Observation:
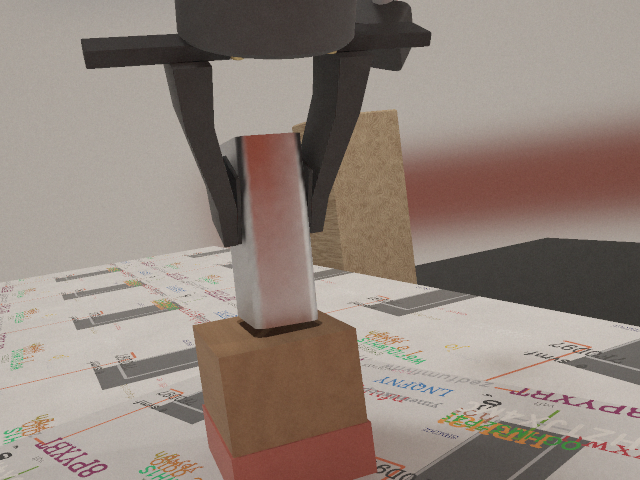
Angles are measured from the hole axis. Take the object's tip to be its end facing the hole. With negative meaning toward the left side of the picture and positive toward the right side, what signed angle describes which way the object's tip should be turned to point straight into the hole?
+2°
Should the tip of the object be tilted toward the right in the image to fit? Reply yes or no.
yes
